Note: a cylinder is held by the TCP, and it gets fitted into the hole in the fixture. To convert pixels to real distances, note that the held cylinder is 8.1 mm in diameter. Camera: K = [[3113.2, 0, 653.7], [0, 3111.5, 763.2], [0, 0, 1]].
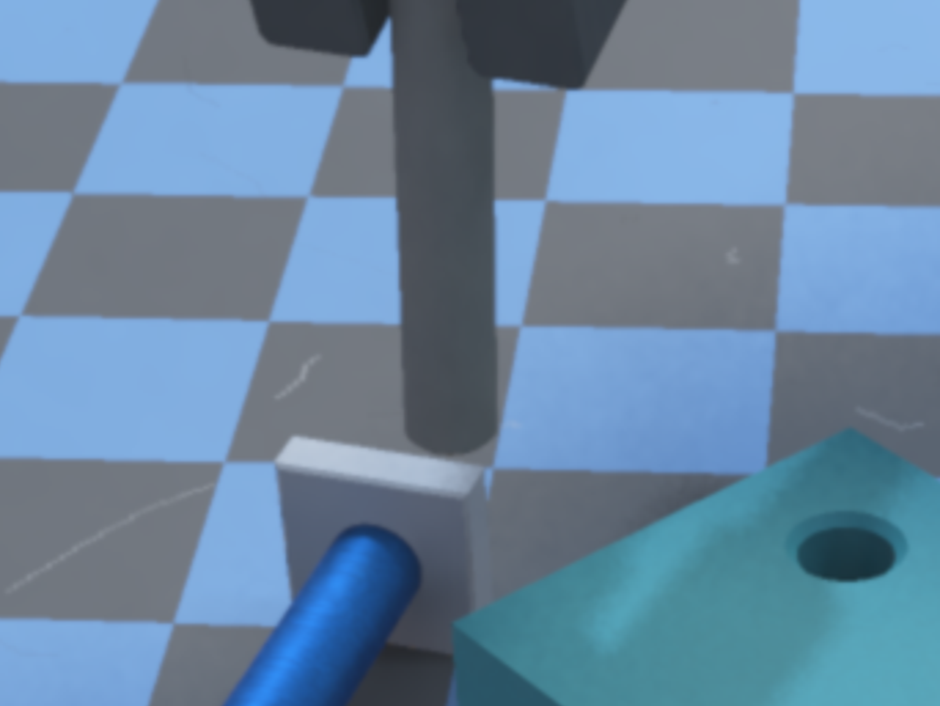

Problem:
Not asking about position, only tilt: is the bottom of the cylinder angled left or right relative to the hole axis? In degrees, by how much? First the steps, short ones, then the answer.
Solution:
Bottom at (451, 432)
30 mm back along its center line: (443, 121)
If it were straight, that would be at (428, 118)
The difference has a component of 15.7 px right
At about 12.46 px/mm, that's 15.7 / 12.46 = 1.3 mm
Its upper end leans asin(1.3 / 30) = 2° that way, so its bottom points left
Answer: left, 2 degrees
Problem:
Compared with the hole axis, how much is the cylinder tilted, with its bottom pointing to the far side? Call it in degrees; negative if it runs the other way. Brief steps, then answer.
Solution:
If it were straight, the cylinder would be seen about 57° from end-on
It's seen about 56° from end-on
Its upper end leans 57 - 56 = 1° to the near side, so its bottom points to the far side
Answer: 1
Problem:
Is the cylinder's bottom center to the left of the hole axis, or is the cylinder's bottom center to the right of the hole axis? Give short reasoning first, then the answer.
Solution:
Bottom at (451, 432), hole at (846, 546)
Gap along the axis ≈ 3.0 mm
Pushed straight in, it lands at (453, 461)
Its miss has a component of 390.8 px left
Scale that way ≈ 11.73 px/mm
Offset = 390.8 / 11.73 = 33.3 mm
Answer: left
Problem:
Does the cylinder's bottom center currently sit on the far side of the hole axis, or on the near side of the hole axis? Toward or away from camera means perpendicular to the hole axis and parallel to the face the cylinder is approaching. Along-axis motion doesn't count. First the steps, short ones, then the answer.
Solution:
Bottom at (451, 432), hole at (846, 546)
Gap along the axis ≈ 3.0 mm
Pushed straight in, it lands at (453, 461)
Its miss has a component of 94.2 px to the far side
Scale that way ≈ 6.64 px/mm
Offset = 94.2 / 6.64 = 14.2 mm
Answer: far side
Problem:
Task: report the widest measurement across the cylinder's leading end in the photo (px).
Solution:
79 px
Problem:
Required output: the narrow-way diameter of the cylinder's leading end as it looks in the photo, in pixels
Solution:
45 px
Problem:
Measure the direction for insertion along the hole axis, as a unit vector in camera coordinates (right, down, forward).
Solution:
[0.02, 0.77, 0.63]
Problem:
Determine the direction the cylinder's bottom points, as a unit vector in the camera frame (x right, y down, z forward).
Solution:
[-0.02, 0.76, 0.65]
